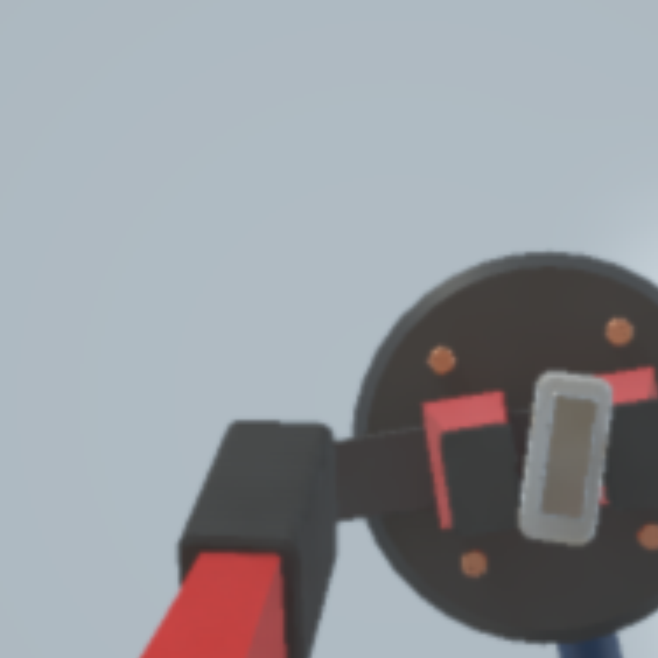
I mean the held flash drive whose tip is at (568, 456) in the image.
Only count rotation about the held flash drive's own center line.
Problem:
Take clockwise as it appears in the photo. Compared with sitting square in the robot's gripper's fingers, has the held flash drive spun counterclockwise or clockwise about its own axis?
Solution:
clockwise

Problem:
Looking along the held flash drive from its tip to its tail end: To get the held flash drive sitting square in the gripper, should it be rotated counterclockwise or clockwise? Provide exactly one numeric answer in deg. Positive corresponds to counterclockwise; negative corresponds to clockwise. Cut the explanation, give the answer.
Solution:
16.6

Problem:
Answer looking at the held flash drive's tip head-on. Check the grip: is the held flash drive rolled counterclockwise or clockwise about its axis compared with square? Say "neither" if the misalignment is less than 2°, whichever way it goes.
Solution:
clockwise

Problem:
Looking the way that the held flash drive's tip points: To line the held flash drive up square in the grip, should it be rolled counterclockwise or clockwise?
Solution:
clockwise
